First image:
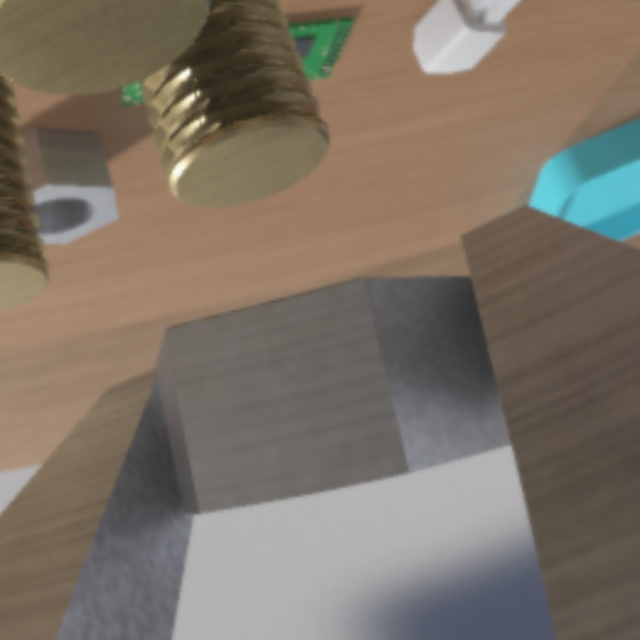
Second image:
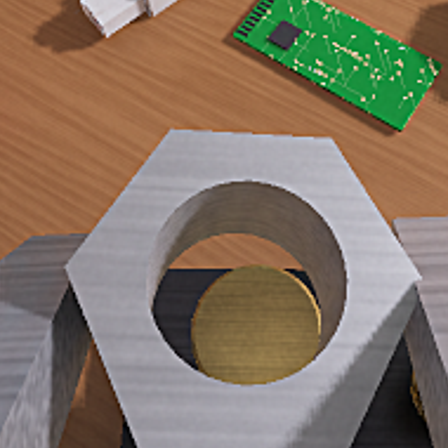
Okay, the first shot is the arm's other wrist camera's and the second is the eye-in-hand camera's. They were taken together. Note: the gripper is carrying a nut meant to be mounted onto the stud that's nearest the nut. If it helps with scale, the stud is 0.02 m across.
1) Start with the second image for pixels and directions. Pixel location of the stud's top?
(256, 330)
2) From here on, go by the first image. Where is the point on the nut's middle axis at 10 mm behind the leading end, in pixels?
(334, 416)
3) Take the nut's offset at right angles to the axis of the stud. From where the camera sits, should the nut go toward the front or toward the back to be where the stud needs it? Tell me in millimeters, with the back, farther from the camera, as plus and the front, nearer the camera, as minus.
+2.3 mm
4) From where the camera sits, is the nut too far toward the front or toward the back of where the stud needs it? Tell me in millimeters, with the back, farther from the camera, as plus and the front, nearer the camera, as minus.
-2.3 mm
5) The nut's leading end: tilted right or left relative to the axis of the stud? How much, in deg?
7 deg right
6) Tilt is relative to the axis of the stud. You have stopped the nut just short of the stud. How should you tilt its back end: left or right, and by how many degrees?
Right, 7°
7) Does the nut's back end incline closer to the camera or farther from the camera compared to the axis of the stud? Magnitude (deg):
4 deg farther
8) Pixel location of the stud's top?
(252, 169)
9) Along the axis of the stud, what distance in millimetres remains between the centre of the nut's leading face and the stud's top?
19.9 mm
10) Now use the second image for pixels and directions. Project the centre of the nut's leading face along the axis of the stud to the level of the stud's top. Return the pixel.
(246, 345)
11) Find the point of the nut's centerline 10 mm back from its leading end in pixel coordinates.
(242, 293)
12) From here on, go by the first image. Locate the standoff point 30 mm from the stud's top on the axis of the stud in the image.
(339, 419)
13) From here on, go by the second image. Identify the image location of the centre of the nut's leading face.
(236, 316)
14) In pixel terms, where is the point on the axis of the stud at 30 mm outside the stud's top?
(243, 278)
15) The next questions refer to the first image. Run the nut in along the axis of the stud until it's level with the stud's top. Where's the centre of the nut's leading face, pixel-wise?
(256, 158)
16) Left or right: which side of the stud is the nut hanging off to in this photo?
right
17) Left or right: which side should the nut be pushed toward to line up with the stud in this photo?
left
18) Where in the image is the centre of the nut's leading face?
(314, 322)
